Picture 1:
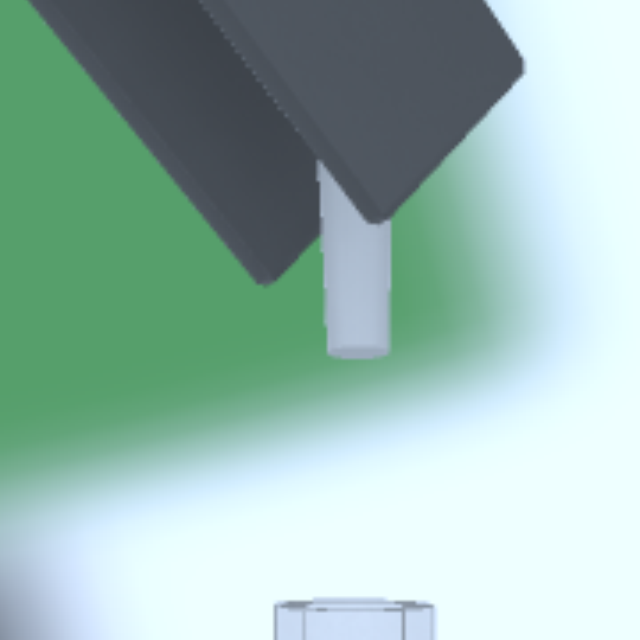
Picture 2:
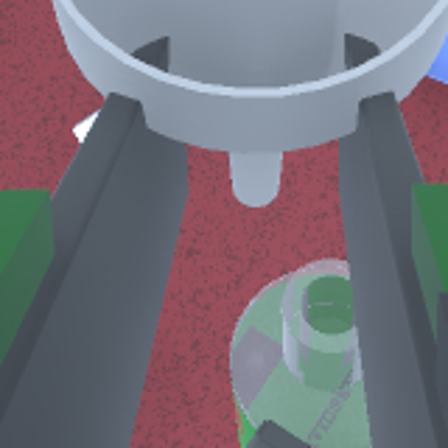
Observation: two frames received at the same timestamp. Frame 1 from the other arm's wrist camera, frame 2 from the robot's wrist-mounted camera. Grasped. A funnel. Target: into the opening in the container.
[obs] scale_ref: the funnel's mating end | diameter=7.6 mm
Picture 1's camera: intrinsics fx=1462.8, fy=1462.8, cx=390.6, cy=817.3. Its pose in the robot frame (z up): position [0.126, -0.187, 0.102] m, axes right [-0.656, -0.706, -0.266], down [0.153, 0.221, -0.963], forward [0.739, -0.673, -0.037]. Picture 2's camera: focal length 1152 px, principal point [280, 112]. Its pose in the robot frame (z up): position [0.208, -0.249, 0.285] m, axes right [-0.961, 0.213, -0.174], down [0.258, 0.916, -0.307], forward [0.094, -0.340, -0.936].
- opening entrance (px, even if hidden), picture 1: [354, 605]
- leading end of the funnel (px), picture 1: [358, 352]
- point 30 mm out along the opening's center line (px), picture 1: [355, 268]
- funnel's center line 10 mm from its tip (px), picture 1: [356, 247]
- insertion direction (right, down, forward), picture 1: [0.00, 1.00, 0.07]
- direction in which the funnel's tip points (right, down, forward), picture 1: [0.02, 0.99, 0.11]
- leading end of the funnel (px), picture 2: [255, 185]
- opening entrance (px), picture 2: [331, 304]
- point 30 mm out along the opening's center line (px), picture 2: [339, 216]
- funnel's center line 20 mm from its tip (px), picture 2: [255, 112]
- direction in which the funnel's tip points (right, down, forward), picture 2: [-0.02, 0.48, 0.88]
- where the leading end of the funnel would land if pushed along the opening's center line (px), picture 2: [260, 263]
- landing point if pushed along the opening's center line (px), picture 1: [357, 615]

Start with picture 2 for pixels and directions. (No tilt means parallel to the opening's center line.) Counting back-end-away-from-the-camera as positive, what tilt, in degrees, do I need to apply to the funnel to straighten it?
2.1 degrees

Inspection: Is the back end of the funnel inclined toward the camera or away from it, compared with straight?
The back end is inclined 2.1° toward the camera.

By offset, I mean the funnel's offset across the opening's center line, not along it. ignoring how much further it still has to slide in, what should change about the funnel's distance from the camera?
make it closer

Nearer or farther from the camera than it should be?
farther

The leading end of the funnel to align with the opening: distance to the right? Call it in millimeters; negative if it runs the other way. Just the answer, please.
+10.7

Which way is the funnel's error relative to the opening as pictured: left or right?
Left

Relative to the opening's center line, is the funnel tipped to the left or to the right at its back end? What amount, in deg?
1.5° right
